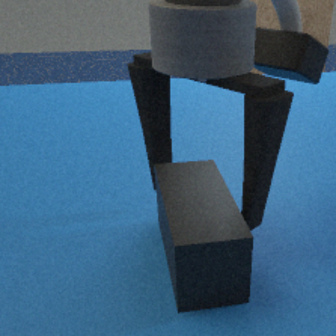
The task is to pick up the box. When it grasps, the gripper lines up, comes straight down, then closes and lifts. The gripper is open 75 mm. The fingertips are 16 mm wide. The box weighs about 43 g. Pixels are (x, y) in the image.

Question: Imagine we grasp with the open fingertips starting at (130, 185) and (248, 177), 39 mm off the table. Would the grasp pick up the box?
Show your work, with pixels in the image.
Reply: Way in: clear.
The fingers overlap it by 4 mm from their tips.
Width at the pads: 39 mm
Once gripped, the pads press on it head-on.
Weight: about 43 g
Center of mass: (197, 227), 29 mm horizontally from the middle of where it's gripped
The pads can hold that.
Answer: Yes.
